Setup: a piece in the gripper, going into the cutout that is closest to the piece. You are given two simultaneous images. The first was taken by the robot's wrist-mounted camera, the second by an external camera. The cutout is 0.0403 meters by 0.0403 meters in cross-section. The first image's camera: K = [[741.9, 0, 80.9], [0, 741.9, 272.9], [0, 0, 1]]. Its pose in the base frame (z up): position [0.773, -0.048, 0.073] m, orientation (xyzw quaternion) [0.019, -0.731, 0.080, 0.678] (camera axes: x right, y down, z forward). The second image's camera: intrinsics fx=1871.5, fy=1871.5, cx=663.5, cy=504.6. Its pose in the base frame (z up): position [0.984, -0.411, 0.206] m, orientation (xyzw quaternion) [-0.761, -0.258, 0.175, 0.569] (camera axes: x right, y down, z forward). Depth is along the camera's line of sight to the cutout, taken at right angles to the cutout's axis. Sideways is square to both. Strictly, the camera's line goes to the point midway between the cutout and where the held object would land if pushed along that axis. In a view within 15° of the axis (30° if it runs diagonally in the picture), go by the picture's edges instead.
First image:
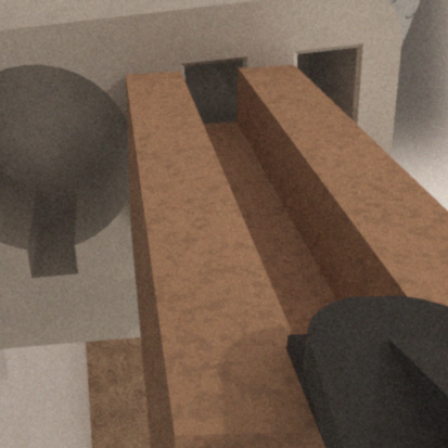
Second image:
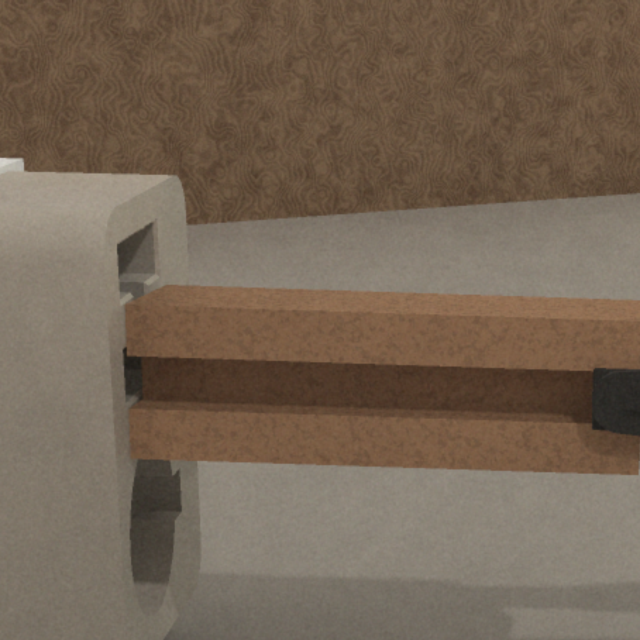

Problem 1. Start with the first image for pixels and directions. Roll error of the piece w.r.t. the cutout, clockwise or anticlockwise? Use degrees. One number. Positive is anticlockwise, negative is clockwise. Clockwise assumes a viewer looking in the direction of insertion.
-3
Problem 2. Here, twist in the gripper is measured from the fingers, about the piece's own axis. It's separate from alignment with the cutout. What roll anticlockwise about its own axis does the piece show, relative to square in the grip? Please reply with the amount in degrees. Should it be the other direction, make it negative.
1
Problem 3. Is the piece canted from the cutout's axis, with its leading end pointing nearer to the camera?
no
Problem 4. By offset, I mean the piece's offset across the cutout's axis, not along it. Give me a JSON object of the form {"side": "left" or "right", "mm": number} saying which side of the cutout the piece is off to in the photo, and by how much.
{"side": "left", "mm": 14.4}
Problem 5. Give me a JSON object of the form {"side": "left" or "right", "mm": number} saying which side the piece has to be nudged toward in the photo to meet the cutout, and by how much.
{"side": "right", "mm": 14.4}
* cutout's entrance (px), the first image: [270, 139]
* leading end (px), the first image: [207, 150]
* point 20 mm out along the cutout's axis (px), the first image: [288, 170]
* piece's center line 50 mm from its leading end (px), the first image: [242, 235]
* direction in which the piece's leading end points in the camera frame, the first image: [0.02, -0.47, 0.88]
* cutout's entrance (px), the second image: [142, 311]
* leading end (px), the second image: [149, 369]
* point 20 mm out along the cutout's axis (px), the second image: [219, 313]
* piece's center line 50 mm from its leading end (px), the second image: [339, 375]
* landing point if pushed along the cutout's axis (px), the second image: [145, 369]
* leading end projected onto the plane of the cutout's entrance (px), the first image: [207, 148]
